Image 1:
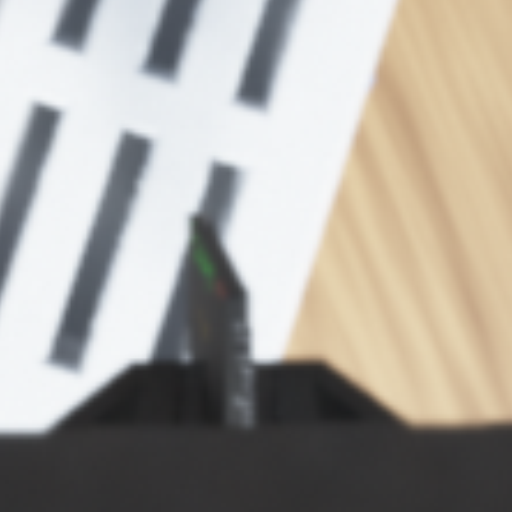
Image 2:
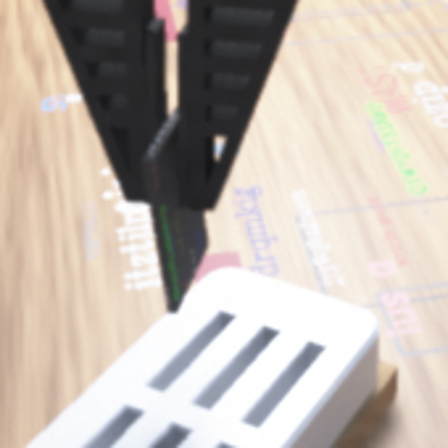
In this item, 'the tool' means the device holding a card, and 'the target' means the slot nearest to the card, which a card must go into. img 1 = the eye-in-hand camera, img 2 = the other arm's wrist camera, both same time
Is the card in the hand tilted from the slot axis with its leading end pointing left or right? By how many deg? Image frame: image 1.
Left, 5 degrees

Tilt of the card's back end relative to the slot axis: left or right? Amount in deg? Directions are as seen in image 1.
Right, 5 degrees

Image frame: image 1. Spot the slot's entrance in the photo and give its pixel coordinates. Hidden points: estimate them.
[192, 278]

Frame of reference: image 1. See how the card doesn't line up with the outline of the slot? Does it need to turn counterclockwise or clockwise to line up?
clockwise

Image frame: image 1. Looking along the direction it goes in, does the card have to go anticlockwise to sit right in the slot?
No

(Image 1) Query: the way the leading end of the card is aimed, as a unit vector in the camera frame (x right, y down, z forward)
[-0.13, 0.02, 0.99]

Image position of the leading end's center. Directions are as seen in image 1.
[198, 336]

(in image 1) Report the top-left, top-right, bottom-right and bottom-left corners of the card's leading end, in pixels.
[186, 212], [207, 211], [210, 460], [189, 461]

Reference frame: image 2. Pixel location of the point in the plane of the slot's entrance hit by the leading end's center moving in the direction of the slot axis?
[193, 341]

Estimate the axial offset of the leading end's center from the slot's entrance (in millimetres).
15.1 mm

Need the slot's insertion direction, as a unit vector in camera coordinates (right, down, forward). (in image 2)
[-0.01, 0.87, 0.49]

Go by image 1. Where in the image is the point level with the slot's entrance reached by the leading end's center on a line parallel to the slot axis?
[197, 300]

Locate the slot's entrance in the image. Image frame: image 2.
[192, 349]

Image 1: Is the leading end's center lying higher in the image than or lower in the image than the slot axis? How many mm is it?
Lower, 2.4 mm

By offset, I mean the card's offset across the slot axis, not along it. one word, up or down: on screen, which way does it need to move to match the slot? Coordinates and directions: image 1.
up

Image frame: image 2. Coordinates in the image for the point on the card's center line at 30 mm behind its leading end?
[167, 139]

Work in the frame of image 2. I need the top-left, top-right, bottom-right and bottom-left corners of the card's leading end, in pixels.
[199, 245], [210, 245], [178, 315], [167, 315]

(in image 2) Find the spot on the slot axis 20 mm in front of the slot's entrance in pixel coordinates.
[187, 265]

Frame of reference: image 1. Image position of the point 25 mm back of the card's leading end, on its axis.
[229, 422]

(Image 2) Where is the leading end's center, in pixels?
[189, 278]
